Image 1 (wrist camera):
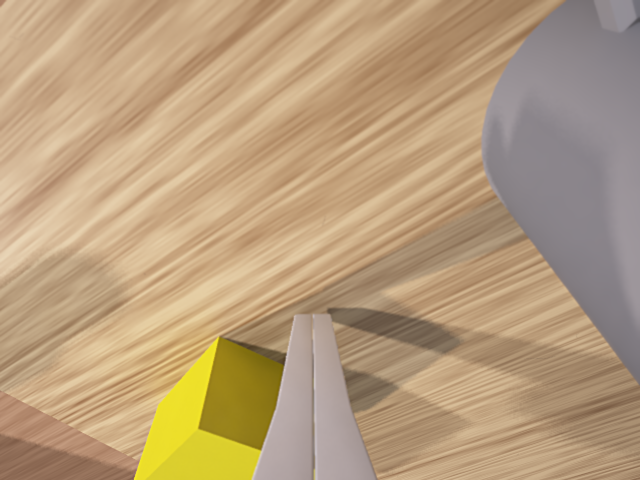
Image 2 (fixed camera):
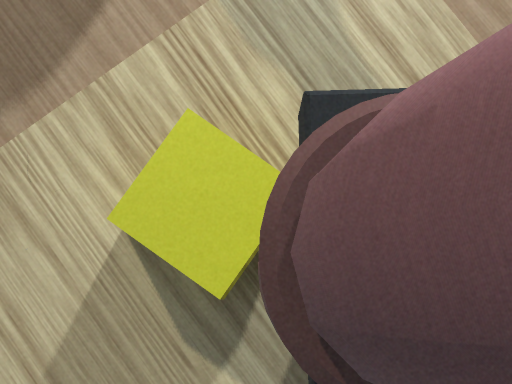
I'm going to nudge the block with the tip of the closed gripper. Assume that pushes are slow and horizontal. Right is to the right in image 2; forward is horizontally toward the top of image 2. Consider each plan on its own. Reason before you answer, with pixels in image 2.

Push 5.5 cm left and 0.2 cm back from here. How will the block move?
Center of mass: (206, 207)
Path: (334, 278) to (199, 282)
Looking along the push, its line passes 2.9 cm left of the center of mass.
Pushing on the left turns it clockwise.
Answer: It slides, and turns clockwise by about 30° (seen from above).

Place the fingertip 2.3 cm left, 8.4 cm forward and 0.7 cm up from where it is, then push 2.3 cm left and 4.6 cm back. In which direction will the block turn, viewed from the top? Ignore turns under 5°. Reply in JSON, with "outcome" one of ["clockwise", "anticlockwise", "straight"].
Center of mass: (206, 207)
Path: (278, 73) to (222, 182)
The line of the push goes through the center of mass.
That leaves almost no lever to turn it.
Answer: {"outcome": "straight"}
